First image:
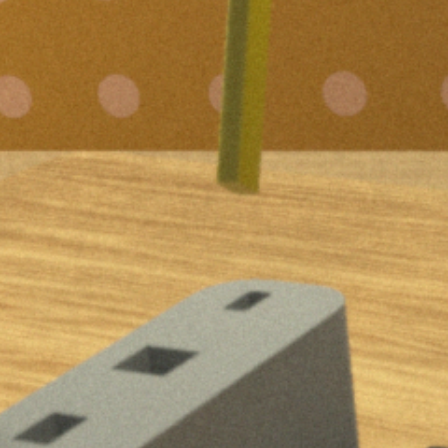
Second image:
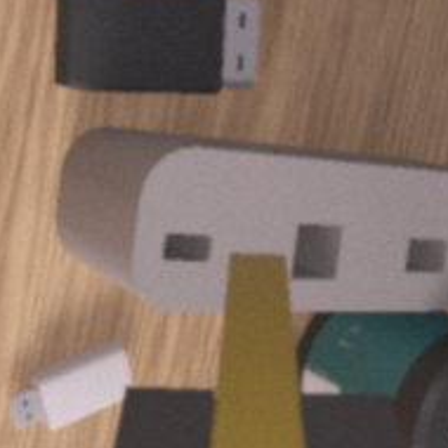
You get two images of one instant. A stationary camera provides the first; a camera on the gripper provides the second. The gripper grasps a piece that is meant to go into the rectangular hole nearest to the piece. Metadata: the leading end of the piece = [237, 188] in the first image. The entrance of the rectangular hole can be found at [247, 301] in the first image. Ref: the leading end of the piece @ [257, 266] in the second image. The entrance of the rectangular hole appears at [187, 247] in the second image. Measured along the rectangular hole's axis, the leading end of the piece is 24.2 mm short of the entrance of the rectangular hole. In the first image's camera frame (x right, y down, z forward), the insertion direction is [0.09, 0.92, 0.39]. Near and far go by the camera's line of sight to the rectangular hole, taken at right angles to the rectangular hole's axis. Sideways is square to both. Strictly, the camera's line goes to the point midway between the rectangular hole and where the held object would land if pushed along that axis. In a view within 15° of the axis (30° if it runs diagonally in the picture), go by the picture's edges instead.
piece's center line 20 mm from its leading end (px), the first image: [244, 89]
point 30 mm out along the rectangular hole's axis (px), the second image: [267, 282]
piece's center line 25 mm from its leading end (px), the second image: [257, 317]
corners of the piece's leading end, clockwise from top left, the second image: [229, 252], [286, 254], [285, 281], [228, 279]
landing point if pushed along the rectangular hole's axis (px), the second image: [194, 240]
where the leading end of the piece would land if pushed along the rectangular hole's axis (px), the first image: [250, 304]
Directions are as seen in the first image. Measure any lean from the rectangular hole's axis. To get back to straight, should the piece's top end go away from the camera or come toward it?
Toward
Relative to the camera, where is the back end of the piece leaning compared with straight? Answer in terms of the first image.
Away from the camera
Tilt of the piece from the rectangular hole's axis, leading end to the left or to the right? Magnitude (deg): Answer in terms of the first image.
10° left
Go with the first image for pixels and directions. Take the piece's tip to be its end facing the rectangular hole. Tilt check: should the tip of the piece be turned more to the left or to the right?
right
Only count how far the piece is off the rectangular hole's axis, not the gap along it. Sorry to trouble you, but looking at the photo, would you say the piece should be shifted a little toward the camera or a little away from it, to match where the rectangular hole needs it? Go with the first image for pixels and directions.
away
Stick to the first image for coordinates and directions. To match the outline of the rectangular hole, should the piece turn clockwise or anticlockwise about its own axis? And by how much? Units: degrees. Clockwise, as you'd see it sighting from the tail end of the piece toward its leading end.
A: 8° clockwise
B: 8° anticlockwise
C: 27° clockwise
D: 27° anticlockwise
A
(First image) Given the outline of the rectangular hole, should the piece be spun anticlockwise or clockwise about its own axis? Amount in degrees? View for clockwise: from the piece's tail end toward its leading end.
8° clockwise
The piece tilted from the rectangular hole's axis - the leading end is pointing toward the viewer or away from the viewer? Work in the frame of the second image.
away
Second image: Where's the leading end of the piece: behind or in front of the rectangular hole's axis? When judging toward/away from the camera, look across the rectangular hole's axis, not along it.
behind
